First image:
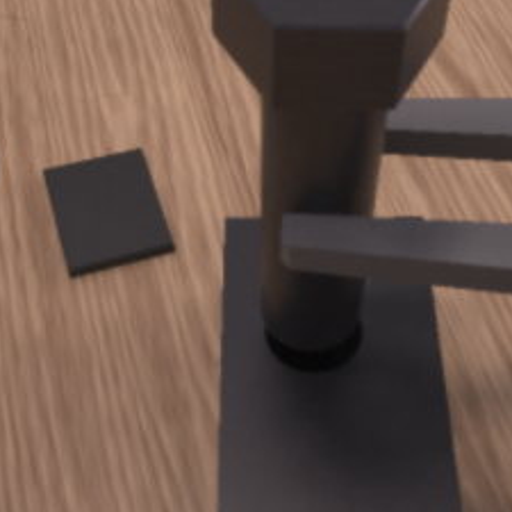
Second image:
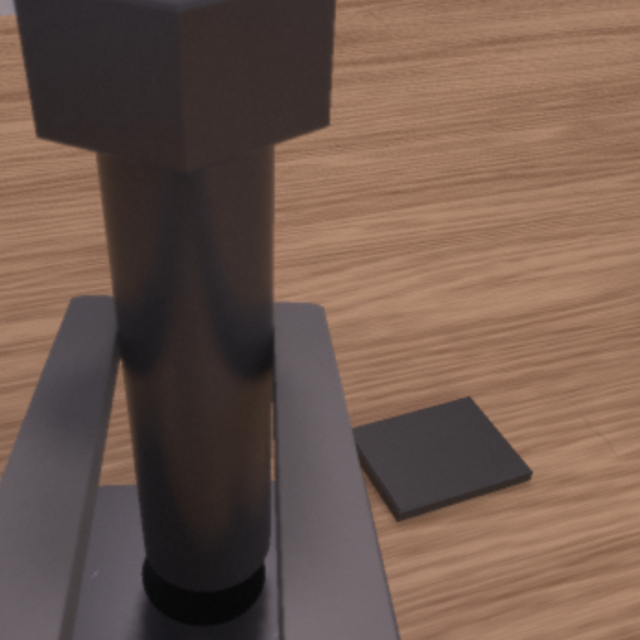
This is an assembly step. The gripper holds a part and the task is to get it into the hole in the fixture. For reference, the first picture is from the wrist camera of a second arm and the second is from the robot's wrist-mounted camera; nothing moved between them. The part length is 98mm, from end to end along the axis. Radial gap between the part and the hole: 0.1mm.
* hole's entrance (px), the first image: (313, 329)
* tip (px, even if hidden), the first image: (310, 309)
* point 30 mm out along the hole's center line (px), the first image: (319, 246)
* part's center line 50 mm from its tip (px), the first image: (320, 162)
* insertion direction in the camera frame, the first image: [-0.07, 0.67, 0.74]
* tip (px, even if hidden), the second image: (207, 541)
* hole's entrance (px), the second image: (204, 571)
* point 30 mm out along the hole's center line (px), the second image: (206, 452)
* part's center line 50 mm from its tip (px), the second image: (194, 310)
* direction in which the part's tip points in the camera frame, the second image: [0.00, 0.79, 0.62]
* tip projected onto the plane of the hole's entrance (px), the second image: (207, 566)
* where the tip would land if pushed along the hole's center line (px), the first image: (309, 327)
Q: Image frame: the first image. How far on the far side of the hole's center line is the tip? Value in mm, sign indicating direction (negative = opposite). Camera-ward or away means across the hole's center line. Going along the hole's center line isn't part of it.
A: 0.5
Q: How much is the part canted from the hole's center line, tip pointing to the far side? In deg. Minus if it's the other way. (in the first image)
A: 2.9
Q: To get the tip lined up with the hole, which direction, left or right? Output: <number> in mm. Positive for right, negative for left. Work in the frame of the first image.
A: 1.0
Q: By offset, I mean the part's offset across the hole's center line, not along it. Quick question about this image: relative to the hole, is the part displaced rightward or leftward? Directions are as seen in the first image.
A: It's displaced leftward.
